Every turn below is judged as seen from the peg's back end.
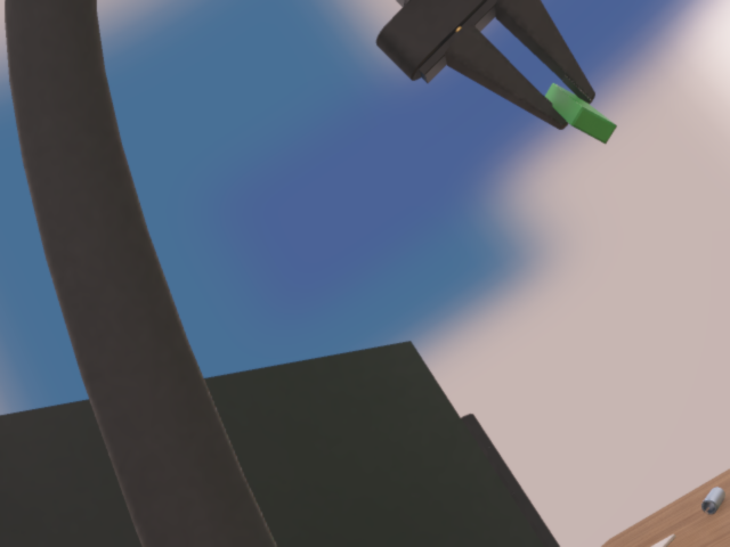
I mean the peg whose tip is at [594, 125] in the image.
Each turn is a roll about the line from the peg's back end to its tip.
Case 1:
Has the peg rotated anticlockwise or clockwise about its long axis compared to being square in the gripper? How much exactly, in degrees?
Clockwise, 19°
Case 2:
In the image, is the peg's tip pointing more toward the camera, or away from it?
Toward
